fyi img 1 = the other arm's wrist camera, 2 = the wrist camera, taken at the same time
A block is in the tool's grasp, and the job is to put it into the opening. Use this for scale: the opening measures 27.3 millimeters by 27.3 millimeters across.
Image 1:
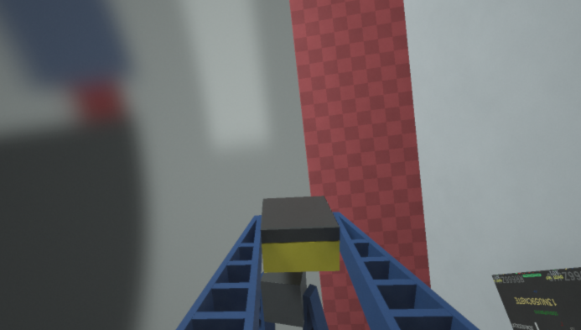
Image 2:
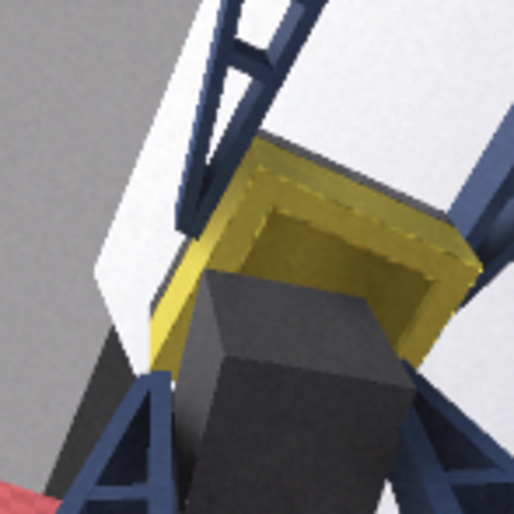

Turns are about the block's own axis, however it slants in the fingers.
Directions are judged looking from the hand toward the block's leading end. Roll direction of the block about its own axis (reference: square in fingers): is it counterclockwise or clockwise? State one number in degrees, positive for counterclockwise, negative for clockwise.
-16
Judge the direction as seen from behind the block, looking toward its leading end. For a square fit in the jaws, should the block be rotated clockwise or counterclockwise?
counterclockwise
